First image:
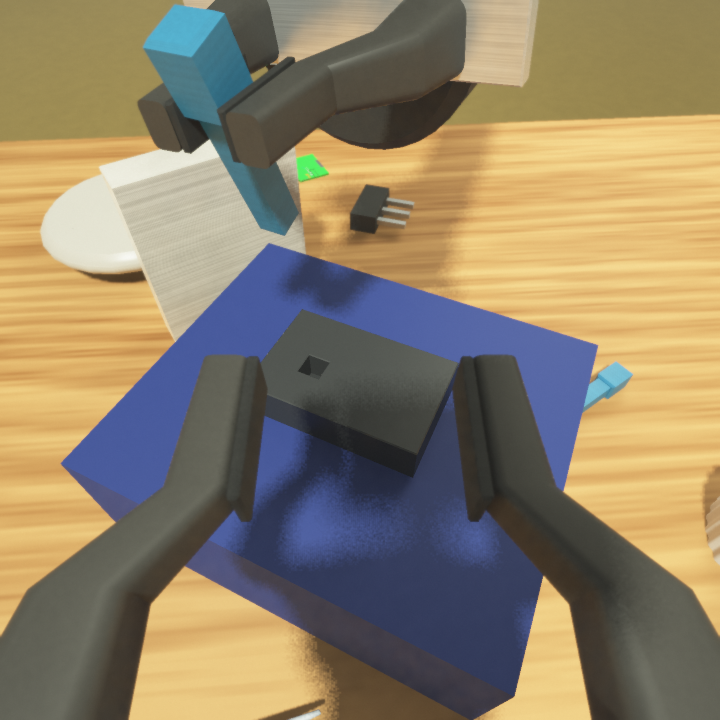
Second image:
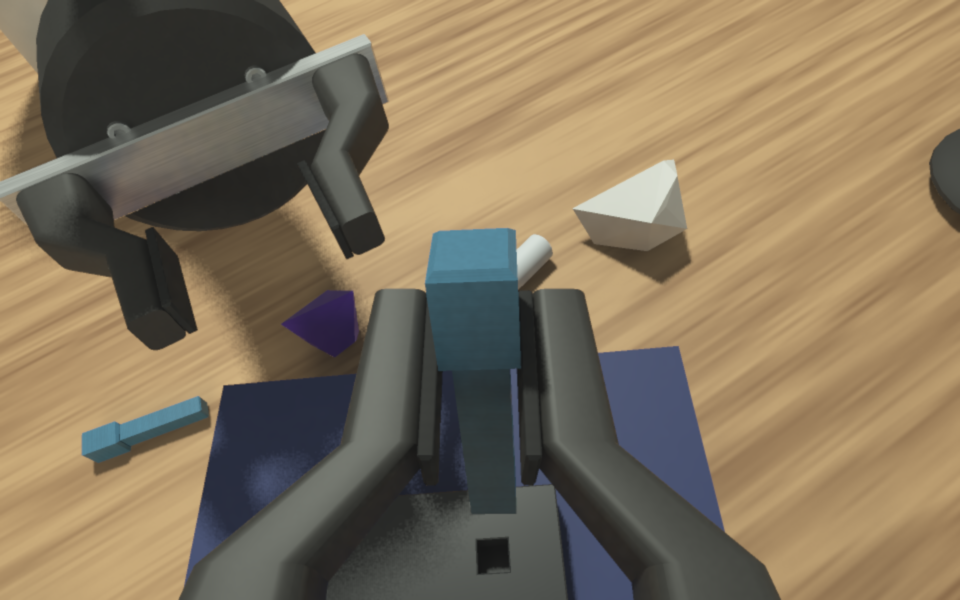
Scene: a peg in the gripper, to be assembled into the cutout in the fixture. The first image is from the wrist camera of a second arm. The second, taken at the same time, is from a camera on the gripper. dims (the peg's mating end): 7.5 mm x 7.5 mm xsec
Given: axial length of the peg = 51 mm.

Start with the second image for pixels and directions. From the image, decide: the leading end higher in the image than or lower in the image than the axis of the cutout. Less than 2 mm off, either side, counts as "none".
none

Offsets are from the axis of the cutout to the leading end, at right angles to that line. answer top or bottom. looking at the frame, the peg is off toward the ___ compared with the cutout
top

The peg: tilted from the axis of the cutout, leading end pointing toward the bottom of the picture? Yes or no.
Yes

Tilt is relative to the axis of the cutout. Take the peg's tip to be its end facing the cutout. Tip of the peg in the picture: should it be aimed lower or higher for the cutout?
higher

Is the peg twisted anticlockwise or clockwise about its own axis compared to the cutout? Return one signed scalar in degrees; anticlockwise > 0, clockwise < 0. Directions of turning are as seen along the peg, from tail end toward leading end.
-2

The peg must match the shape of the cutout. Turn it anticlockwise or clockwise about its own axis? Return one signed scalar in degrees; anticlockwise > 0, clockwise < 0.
2

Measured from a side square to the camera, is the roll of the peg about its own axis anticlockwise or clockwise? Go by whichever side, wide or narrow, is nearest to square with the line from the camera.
Clockwise

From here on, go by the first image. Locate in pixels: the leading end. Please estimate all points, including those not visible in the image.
x=280, y=221

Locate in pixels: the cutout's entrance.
x=313, y=366

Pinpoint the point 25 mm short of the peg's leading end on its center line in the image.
x=241, y=145

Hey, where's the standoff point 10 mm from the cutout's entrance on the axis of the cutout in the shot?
x=311, y=346

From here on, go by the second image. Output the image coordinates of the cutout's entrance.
x=492, y=555

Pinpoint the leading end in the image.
x=494, y=495

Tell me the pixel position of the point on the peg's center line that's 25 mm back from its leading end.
x=485, y=396

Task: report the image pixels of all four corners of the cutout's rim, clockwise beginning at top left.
x=476, y=540, x=507, y=537, x=509, y=571, x=477, y=573

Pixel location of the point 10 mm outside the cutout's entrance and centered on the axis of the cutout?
x=489, y=548

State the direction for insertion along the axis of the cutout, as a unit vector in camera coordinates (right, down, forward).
[0.10, 0.52, 0.85]

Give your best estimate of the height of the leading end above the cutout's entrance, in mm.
55.9 mm

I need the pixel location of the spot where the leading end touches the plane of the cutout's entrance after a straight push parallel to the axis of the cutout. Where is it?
x=512, y=552

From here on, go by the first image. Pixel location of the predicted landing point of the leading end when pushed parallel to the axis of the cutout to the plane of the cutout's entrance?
x=300, y=362

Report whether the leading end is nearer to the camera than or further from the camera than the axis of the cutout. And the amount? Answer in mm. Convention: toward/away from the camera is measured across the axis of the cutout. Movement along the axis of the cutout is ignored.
Further, 2.4 mm

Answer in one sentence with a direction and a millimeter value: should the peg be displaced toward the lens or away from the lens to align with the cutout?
It should be displaced 2.4 mm toward the lens.
